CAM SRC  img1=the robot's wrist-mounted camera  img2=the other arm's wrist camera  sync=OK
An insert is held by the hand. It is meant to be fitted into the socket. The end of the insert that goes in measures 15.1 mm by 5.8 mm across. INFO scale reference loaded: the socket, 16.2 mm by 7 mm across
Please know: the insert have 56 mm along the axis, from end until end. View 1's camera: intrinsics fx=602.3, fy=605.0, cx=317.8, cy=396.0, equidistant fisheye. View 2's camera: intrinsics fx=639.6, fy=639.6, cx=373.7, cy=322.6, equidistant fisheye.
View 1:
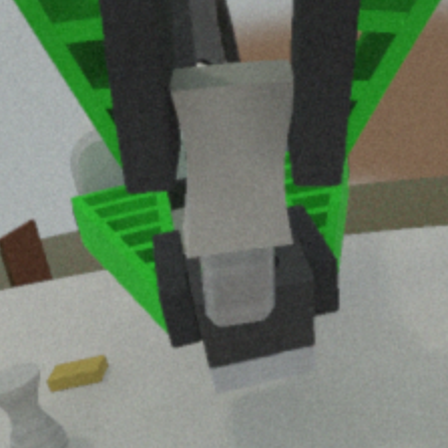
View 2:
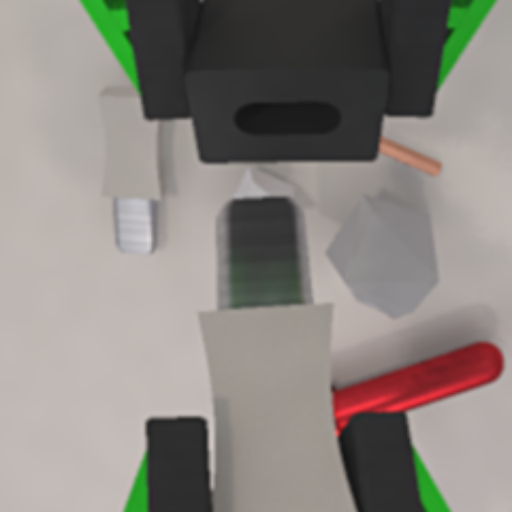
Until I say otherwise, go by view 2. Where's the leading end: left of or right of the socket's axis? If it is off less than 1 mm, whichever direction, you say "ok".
left
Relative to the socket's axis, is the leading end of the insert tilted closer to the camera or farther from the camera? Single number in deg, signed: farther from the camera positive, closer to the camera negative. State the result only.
-1
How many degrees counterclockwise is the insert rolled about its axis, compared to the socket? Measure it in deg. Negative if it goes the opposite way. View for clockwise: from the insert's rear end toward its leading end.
-2
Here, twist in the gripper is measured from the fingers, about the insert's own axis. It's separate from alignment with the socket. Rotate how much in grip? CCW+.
-9°
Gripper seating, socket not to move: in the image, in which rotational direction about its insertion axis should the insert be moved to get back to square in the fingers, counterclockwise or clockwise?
Clockwise
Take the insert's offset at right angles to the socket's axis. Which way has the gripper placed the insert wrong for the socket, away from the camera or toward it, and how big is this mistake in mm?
Away from the camera, 18.7 mm.
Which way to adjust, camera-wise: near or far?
Near.
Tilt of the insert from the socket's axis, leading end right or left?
left
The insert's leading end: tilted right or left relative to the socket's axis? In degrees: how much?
left, 4 deg
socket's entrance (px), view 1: x=246, y=265
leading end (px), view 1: x=240, y=315
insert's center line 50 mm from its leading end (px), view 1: x=232, y=106
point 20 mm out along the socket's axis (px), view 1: x=238, y=198
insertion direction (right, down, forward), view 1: [0.01, 0.59, 0.80]
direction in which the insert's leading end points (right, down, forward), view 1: [-0.06, 0.60, 0.80]
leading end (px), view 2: x=259, y=205
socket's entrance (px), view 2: x=287, y=118
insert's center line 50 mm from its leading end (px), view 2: x=281, y=501
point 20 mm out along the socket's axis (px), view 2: x=285, y=224
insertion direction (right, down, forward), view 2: [-0.07, -0.88, 0.46]
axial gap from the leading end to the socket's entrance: 2.1 mm
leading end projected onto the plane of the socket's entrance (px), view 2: x=260, y=195
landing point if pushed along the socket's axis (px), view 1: x=241, y=322
